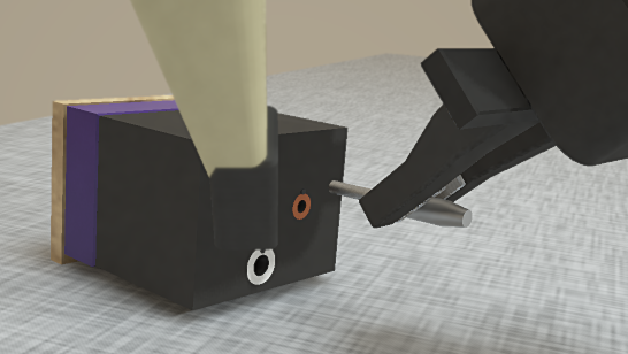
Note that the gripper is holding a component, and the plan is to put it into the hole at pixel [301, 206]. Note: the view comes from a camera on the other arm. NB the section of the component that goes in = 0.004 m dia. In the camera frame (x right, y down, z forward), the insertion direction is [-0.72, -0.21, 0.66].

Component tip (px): [331, 186]
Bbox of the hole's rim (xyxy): [297, 199, 306, 213]
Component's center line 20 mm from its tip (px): [384, 199]
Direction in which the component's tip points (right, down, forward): [-0.72, -0.19, 0.67]
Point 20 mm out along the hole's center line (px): [349, 220]
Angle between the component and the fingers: 41°
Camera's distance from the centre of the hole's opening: 28.3 cm
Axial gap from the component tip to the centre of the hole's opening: 15.8 mm
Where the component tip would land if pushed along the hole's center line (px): [293, 176]
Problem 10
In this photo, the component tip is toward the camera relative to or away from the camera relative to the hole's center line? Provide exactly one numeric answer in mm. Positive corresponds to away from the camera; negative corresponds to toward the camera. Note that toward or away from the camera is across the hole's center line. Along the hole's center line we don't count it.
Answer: -7.9
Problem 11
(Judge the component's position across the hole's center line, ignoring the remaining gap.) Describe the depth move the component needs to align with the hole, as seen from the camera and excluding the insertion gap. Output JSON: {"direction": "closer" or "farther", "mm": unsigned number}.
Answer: {"direction": "farther", "mm": 7.9}
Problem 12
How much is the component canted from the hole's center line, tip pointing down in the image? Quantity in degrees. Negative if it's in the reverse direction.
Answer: 1
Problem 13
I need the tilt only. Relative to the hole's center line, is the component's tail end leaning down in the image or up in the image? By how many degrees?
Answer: 1° up
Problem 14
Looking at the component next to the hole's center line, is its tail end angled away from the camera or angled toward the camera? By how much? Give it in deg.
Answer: 0°
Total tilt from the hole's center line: 1°
